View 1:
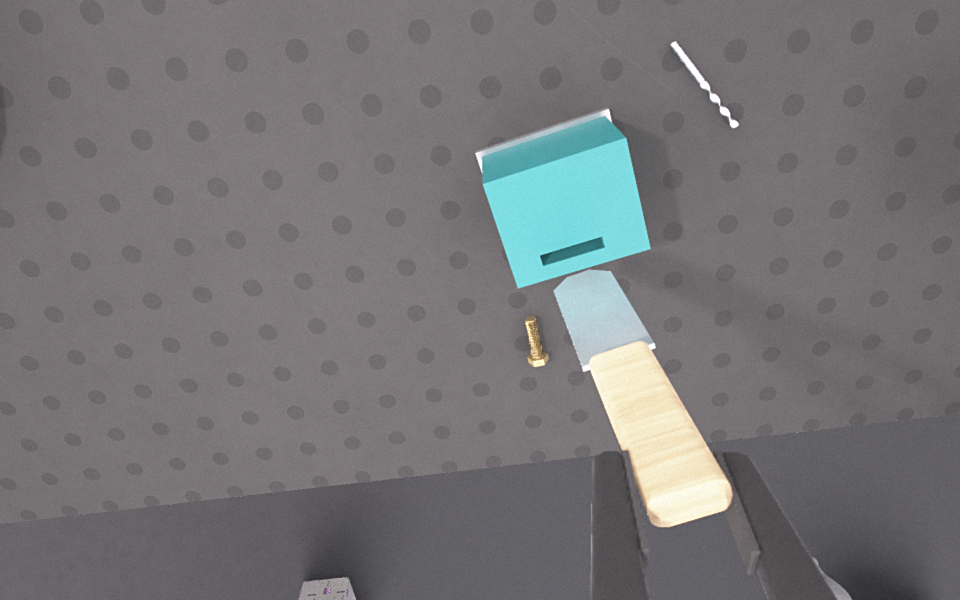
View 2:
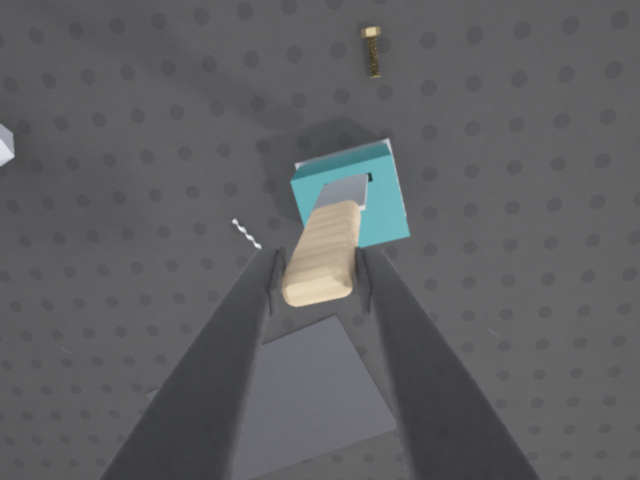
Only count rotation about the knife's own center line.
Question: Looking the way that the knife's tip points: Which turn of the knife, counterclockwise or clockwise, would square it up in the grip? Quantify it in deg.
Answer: clockwise, 17°
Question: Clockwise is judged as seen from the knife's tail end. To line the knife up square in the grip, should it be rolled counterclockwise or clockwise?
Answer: clockwise
